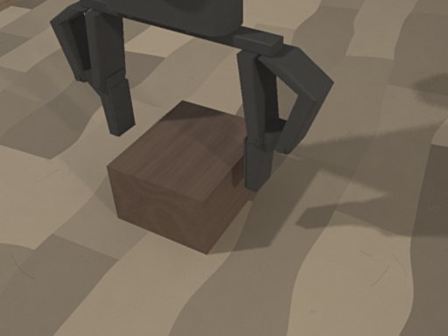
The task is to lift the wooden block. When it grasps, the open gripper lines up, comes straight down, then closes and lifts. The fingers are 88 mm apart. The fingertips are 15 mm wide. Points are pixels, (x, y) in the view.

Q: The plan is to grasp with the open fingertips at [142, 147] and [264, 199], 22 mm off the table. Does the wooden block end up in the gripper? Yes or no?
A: Yes
